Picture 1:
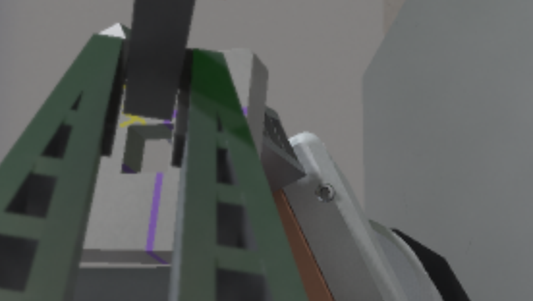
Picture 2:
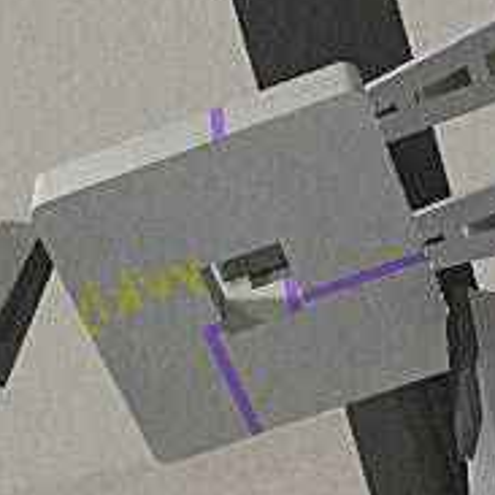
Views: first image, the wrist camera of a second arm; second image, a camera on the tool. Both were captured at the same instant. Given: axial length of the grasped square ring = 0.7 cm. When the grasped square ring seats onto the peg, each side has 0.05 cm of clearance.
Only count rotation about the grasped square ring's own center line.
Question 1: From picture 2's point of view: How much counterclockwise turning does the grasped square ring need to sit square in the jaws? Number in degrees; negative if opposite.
-28
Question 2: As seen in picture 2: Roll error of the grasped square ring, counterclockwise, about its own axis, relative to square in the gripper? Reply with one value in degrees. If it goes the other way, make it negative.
28
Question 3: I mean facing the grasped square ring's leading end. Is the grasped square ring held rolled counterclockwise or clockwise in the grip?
clockwise
